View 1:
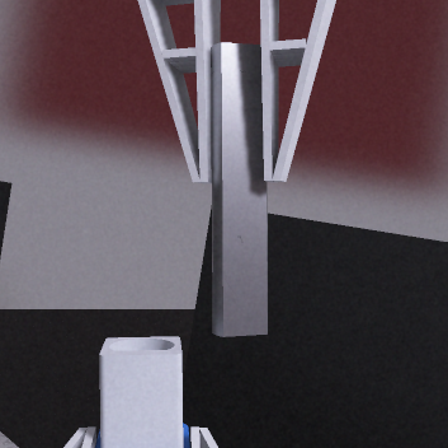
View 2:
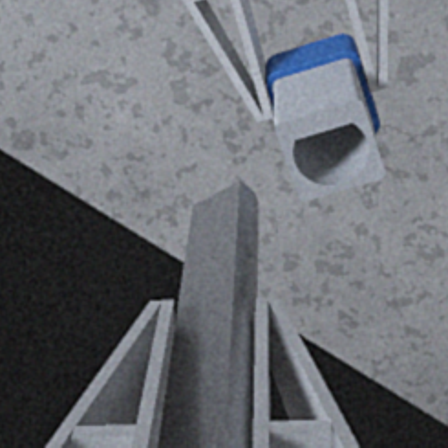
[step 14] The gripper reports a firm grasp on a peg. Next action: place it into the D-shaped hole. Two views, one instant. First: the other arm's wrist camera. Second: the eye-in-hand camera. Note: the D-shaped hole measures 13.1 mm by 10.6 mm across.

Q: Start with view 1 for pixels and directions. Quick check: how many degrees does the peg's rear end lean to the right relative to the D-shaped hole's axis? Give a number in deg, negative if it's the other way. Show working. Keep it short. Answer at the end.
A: Tip at [240, 332]
50 mm back along its center line: [238, 91]
If it were straight, that would be at [237, 91]
The difference has a component of 1.2 px to the right
At about 4.83 px/mm, that's 1.2 / 4.83 = 0.2 mm
Its rear end leans asin(0.2 / 50) = 0° that way
=> 0

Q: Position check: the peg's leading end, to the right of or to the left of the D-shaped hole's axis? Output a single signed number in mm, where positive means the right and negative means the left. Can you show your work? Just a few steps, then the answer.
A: Tip at [240, 332], D-shaped hole at [142, 345]
Gap along the axis ≈ 1.4 mm
Pushed straight in, it lands at [240, 339]
Its miss has a component of 98.3 px to the right
Scale that way ≈ 4.89 px/mm
Offset = 98.3 / 4.89 = 20.1 mm
=> 20.1

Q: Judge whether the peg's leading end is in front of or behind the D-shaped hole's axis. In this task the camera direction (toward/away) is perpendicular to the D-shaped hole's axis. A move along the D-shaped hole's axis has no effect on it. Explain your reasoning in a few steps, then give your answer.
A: View 1: tip at [240, 332], D-shaped hole at [142, 345]
View 2: tip at [225, 207], D-shaped hole at [330, 151]
Let g be the gap along the axis, d the offset away from view 1's camera, and s the offset to the right in view 1
s ≈ 20.1 mm
In view 1 it looks 2.1 mm out along the axis: 0.98 g + 0.22 d - 0.02 s = 2.1
In view 2 it looks 6.8 mm out along the axis: 0.47 g + 0.88 d + 0.1 s = 6.8
Solving: g = 1.5 mm, d = 4.6 mm
=> Behind

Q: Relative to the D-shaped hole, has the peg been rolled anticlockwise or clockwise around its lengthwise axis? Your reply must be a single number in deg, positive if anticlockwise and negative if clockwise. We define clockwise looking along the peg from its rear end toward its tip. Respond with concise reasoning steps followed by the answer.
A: Across its tip, its midline runs from [213, 334] to [266, 330]
Matched to the D-shaped hole, that would run from [212, 332] to [267, 332]
So it's rolled about 12° anticlockwise
=> 12
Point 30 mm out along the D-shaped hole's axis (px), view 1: [140, 195]
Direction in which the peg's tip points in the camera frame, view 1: [0.01, 1.00, 0.01]
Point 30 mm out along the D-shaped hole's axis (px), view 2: [346, 253]
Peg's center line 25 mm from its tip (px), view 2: [218, 298]
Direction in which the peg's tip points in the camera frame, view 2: [-0.01, -0.32, 0.95]
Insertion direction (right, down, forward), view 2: [-0.02, -0.32, 0.95]
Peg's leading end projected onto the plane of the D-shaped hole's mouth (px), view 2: [226, 203]
